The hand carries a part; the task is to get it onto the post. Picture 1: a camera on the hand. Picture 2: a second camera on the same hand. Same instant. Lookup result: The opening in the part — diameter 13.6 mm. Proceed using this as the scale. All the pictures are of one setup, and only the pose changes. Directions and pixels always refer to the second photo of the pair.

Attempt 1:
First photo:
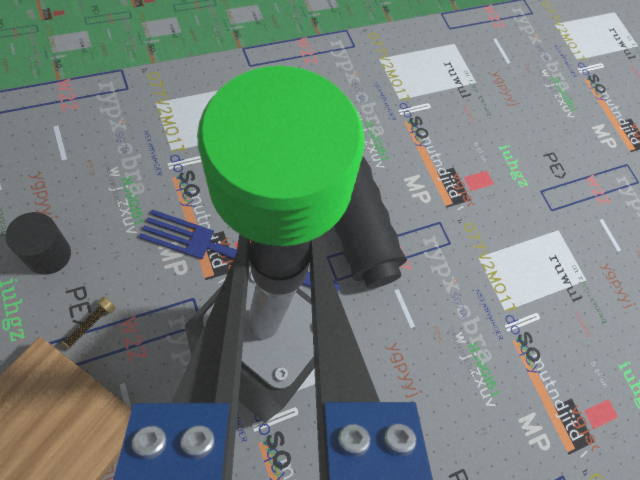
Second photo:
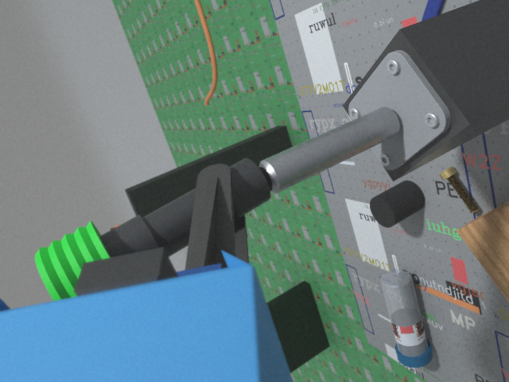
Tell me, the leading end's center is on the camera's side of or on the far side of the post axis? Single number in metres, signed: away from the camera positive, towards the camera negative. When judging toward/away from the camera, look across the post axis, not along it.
0.0018
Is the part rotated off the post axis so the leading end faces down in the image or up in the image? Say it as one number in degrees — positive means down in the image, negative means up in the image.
-5
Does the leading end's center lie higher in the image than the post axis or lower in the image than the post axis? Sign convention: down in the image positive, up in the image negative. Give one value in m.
-0.0012
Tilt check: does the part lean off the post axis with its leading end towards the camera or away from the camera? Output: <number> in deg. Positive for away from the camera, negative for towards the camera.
-3
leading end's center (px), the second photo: (257, 179)
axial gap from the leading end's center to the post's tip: 0.0020 m

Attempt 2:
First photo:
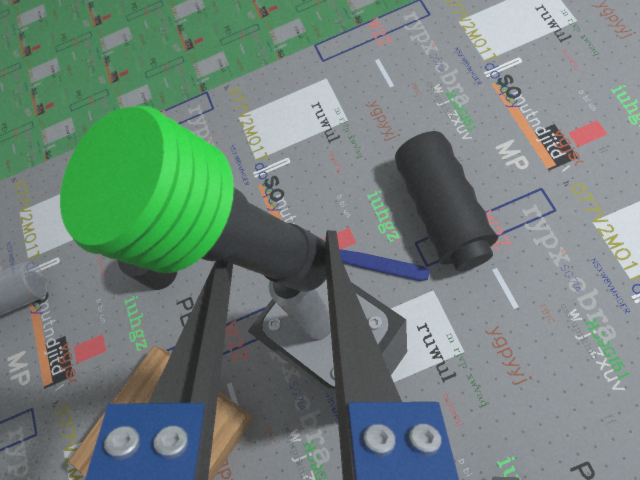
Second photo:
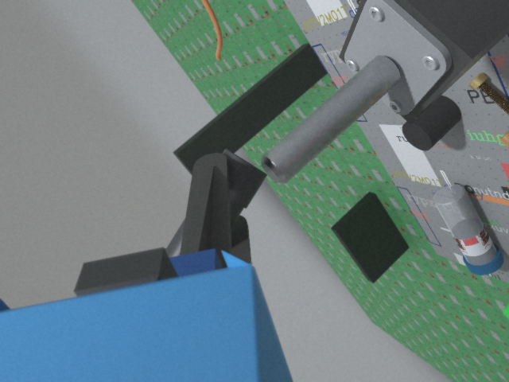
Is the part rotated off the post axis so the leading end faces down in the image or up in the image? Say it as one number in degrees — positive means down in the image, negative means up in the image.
-17
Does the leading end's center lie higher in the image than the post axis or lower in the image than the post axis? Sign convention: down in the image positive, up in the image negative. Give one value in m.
-0.0082
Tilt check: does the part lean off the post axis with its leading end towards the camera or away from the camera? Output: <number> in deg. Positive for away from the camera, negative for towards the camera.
-12
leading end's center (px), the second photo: (246, 161)
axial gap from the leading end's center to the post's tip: 0.0037 m

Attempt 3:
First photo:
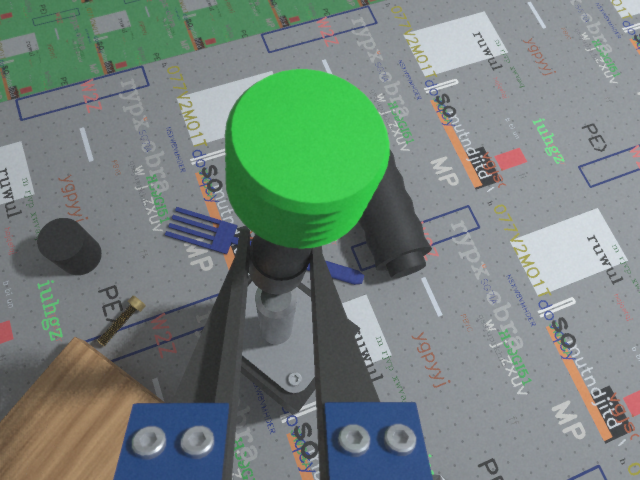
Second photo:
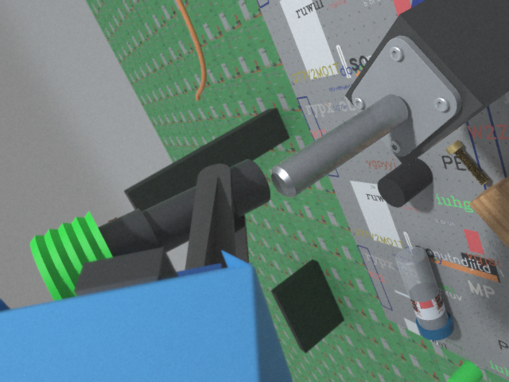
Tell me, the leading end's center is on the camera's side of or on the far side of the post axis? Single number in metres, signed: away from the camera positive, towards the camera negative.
0.0060
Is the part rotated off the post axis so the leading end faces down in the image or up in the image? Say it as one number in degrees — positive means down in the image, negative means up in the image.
6
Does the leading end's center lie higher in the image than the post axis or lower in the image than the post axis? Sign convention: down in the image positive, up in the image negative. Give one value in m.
-0.0052
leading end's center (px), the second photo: (257, 180)
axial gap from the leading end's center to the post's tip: 0.0037 m

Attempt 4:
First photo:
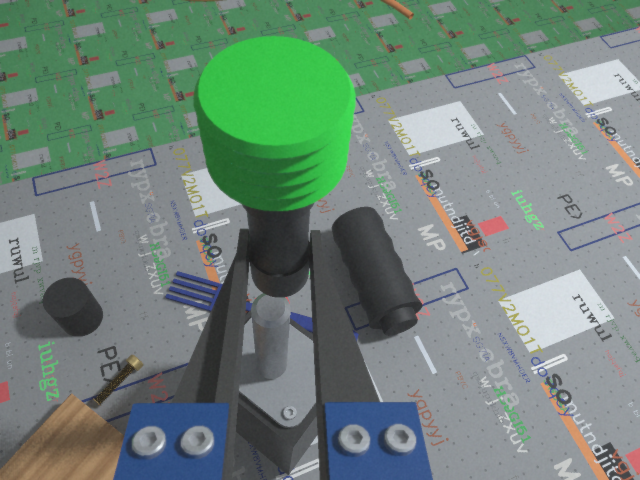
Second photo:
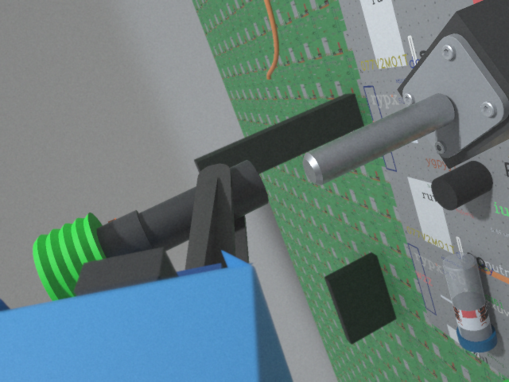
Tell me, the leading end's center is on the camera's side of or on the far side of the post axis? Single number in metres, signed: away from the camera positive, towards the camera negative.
0.0009
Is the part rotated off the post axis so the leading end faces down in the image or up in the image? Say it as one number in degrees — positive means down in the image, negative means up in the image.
-1
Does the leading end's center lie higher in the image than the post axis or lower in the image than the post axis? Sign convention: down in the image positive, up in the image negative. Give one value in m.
-0.0042
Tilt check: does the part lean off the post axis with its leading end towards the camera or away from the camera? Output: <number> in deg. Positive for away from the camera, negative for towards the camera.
-1
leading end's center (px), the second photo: (257, 181)
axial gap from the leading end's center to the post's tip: 0.0182 m

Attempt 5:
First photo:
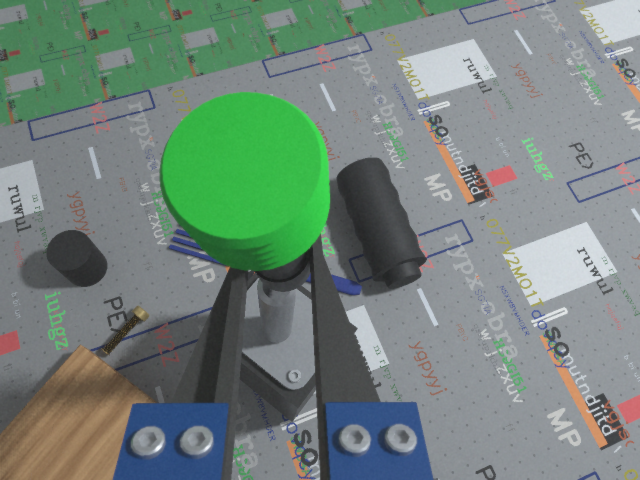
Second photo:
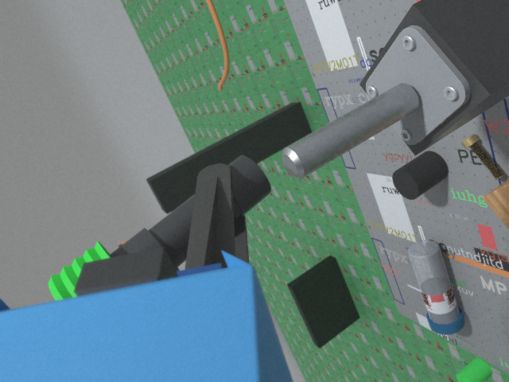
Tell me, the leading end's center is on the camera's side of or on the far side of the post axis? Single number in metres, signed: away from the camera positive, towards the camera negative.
0.0009
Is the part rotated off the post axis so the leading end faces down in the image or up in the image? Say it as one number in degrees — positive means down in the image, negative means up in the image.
-9
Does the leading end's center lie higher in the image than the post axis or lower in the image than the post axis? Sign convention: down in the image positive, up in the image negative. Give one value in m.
-0.0033
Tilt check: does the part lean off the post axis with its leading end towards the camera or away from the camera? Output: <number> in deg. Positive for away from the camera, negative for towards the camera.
1
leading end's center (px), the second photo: (255, 174)
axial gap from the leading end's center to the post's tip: 0.0124 m
